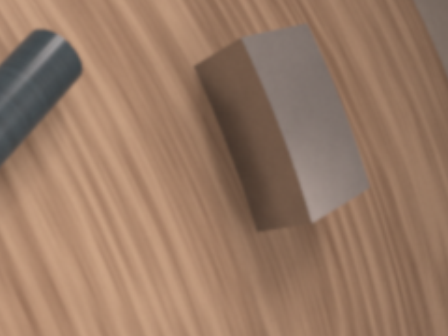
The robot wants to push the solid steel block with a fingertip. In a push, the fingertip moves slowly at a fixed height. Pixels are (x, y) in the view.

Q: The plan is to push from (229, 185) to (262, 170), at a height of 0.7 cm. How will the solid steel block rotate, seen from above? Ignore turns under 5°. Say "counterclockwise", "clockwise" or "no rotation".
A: counterclockwise
